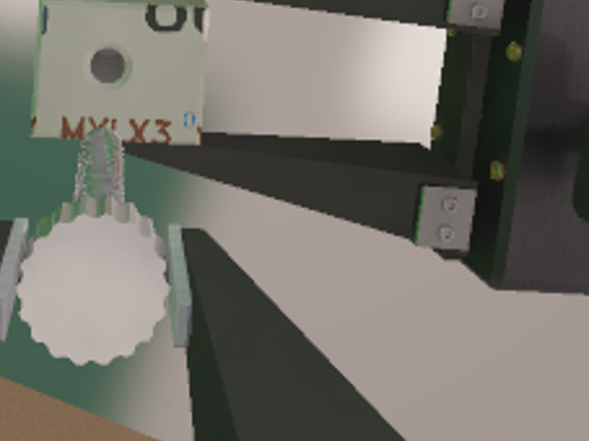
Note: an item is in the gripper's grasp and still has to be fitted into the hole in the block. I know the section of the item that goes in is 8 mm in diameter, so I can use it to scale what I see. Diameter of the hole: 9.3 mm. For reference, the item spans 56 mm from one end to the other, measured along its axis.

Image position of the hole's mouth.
x=107, y=67
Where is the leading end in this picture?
x=101, y=147
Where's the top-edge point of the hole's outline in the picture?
x=107, y=49
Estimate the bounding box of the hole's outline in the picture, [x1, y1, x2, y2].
[89, 49, 125, 85]
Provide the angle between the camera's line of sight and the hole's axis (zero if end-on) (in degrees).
13°
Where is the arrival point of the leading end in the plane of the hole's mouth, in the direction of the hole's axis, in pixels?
x=107, y=67
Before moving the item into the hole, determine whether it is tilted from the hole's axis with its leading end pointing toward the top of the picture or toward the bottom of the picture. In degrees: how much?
0°
